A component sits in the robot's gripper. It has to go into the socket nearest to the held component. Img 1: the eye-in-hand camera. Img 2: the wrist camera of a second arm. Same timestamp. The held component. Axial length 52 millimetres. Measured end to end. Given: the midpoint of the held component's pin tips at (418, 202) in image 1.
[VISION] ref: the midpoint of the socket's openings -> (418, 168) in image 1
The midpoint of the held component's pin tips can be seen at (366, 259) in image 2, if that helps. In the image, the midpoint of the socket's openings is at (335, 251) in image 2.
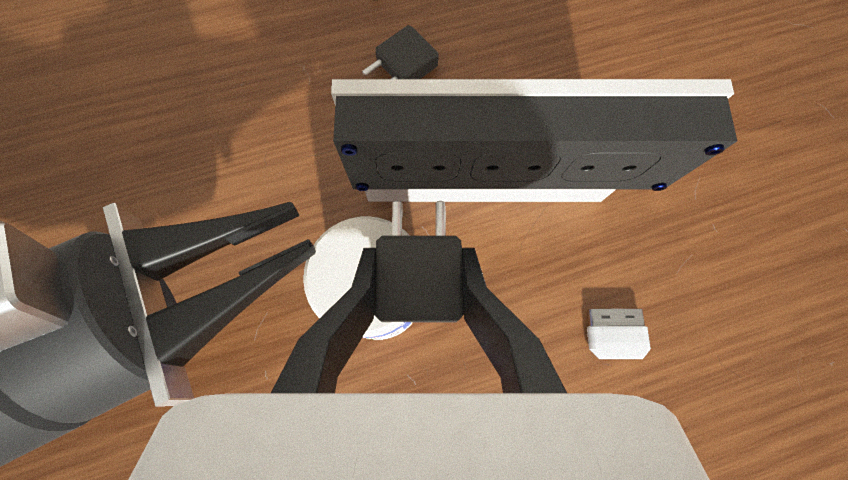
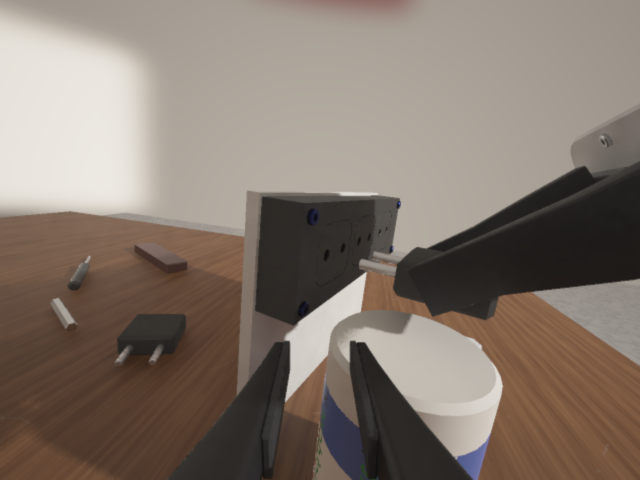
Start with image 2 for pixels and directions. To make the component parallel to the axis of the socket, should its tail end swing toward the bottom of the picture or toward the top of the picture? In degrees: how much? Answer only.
0°
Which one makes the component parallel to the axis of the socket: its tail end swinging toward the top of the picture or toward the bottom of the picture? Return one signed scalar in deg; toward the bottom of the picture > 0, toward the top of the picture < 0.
0
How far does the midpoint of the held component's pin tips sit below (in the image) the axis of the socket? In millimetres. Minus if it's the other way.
0.2
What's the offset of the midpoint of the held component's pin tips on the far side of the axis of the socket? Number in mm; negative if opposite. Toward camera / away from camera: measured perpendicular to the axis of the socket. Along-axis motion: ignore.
0.4
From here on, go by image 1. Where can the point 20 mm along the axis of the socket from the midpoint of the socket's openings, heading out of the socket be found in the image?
(418, 209)
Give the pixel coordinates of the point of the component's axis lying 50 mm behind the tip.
(419, 316)
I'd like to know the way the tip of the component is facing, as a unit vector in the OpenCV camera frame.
[0.00, -0.96, 0.26]
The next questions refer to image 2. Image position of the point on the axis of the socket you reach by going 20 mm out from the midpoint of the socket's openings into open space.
(374, 260)
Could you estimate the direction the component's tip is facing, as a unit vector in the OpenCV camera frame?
[-0.88, -0.19, 0.44]
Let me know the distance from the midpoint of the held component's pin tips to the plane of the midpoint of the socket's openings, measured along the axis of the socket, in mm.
16.2 mm
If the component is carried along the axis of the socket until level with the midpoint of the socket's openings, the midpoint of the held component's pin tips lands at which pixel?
(335, 252)
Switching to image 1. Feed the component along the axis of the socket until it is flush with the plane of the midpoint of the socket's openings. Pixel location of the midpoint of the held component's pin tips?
(418, 168)
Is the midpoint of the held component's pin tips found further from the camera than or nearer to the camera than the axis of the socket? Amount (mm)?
Further, 0.3 mm
